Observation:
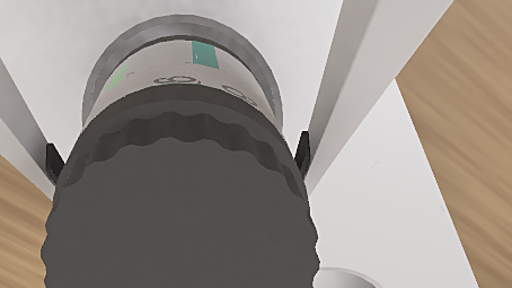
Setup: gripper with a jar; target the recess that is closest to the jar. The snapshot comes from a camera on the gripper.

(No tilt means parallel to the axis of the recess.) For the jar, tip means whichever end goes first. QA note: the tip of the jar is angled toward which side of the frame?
Left
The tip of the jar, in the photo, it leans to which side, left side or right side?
left
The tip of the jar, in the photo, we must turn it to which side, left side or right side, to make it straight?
right
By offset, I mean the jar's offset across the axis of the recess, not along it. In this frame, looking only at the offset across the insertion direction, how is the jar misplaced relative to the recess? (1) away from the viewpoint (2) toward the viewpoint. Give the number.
2
